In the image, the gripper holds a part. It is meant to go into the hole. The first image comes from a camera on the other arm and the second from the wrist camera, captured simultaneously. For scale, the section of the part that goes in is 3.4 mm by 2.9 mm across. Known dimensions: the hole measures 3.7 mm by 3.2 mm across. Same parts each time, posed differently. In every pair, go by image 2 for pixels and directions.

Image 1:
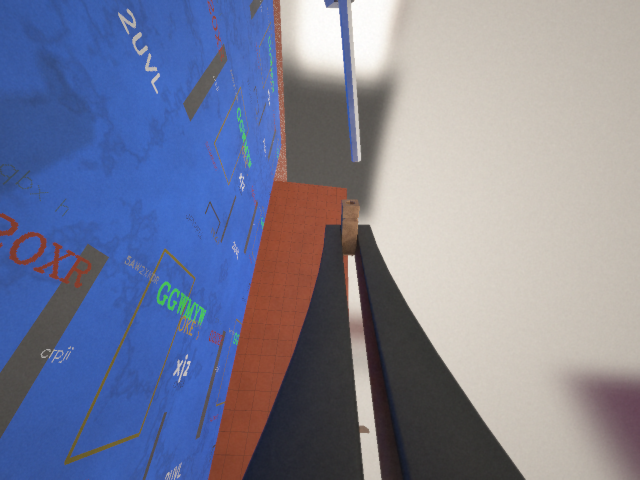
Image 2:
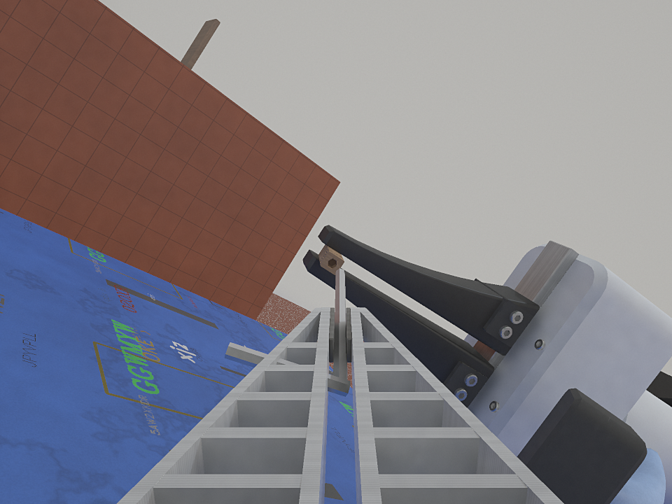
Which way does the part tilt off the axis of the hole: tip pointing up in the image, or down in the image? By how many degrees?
up, 7°

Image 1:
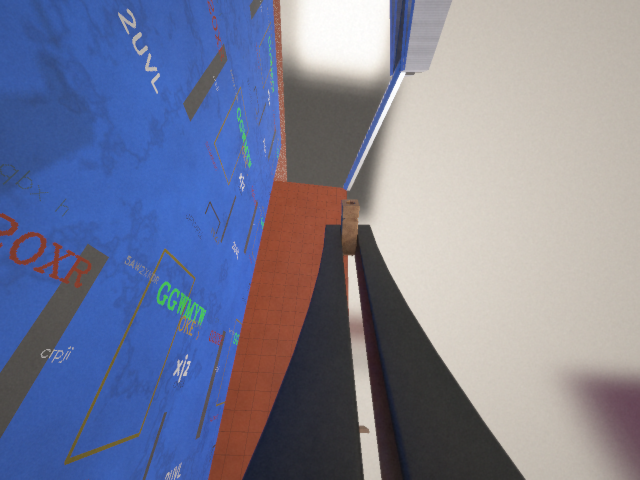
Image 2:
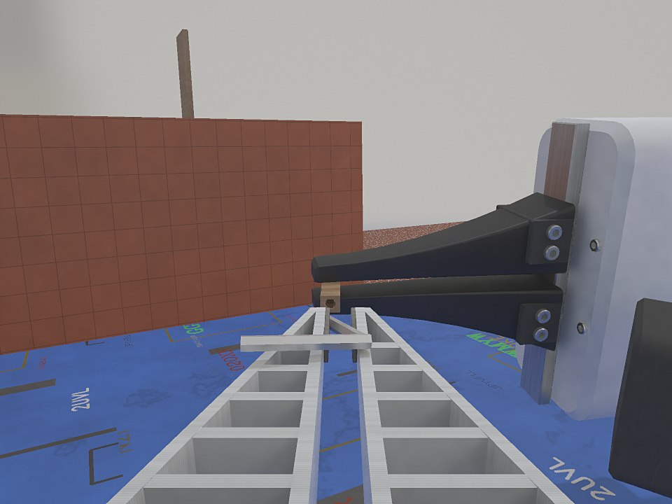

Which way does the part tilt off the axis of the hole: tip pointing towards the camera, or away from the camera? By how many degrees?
away, 20°

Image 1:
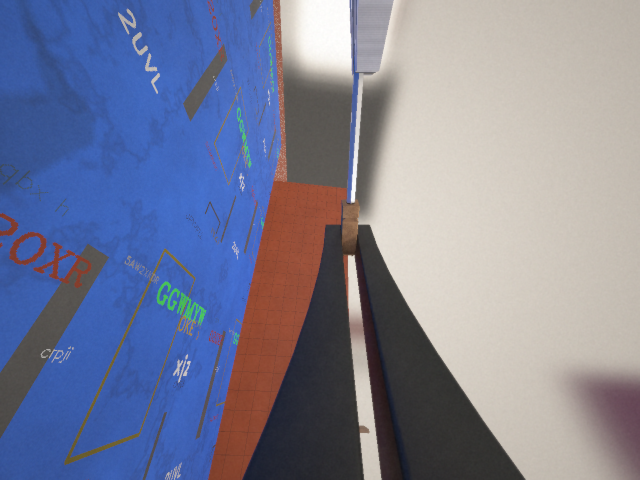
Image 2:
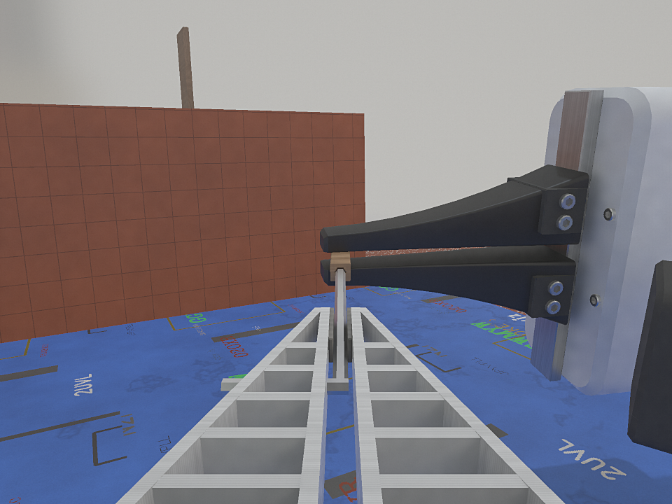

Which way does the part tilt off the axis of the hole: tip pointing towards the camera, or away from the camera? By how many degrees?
0°
